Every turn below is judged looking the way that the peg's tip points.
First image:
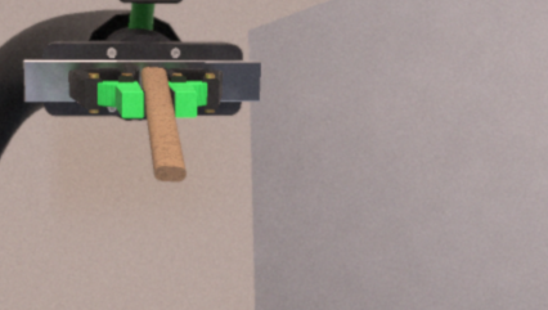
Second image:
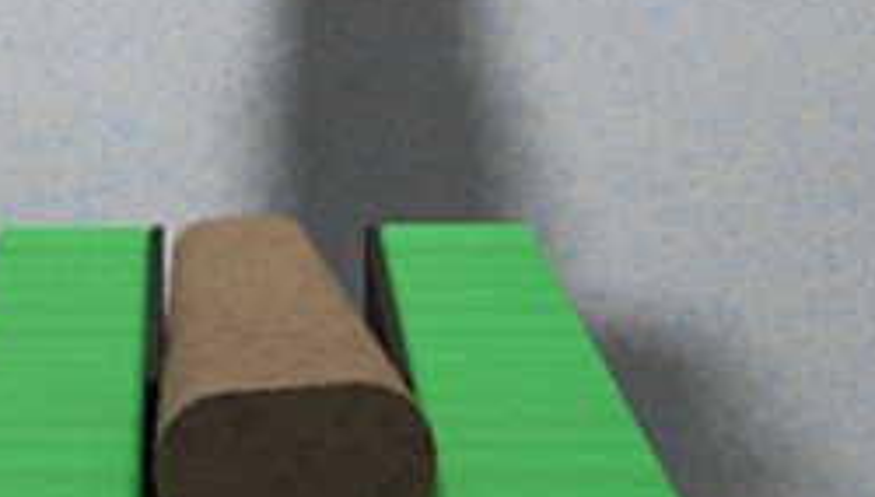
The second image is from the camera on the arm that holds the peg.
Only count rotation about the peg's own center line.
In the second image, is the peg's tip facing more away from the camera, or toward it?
Away
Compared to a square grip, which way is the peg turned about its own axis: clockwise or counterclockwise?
Counterclockwise
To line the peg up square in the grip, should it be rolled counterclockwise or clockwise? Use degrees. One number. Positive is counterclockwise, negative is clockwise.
-4
